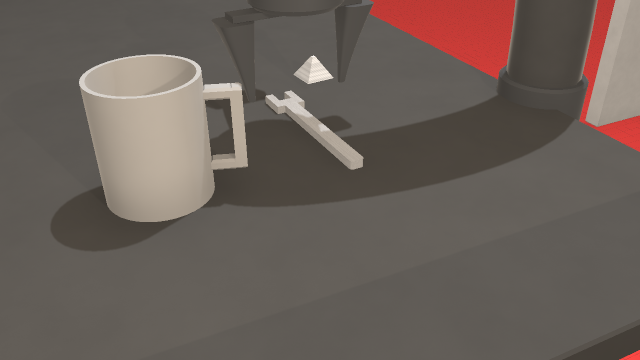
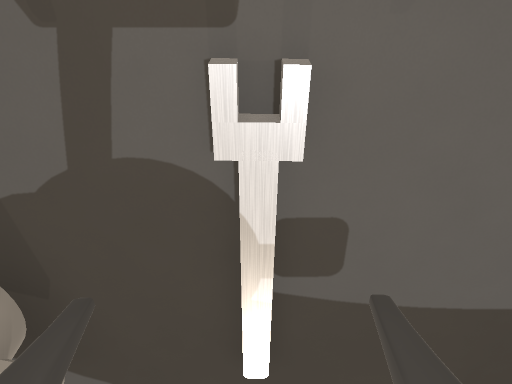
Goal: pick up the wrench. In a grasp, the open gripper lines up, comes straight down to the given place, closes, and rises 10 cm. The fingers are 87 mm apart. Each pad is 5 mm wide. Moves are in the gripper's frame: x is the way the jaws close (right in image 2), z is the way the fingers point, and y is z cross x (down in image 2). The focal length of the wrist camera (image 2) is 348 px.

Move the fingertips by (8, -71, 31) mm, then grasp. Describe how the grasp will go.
The fingers miss it, and close on air.
